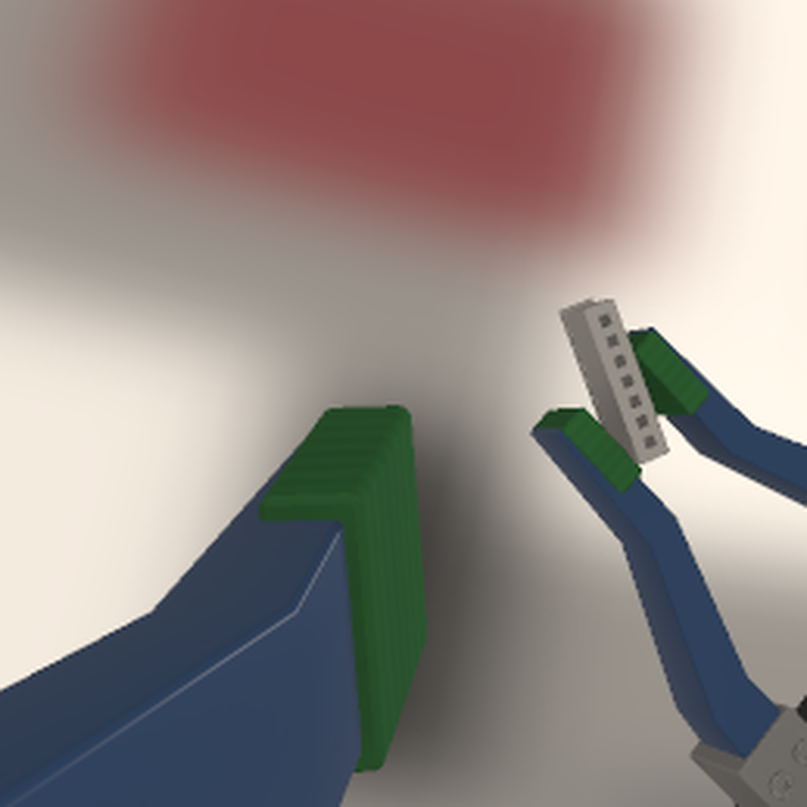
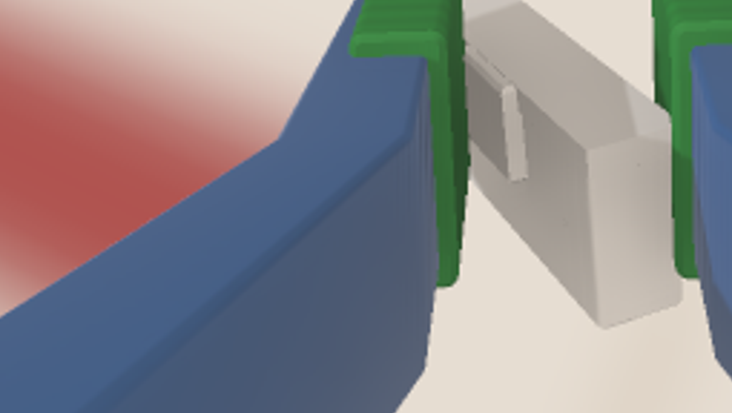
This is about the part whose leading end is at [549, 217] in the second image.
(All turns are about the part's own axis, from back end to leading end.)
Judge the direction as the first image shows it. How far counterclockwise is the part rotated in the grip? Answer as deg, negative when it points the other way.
-24
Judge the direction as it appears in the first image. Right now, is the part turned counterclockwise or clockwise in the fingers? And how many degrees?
Clockwise, 24°
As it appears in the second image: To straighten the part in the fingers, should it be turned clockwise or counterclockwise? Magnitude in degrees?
Clockwise, 24°
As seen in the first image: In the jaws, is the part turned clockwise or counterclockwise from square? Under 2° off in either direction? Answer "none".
Clockwise
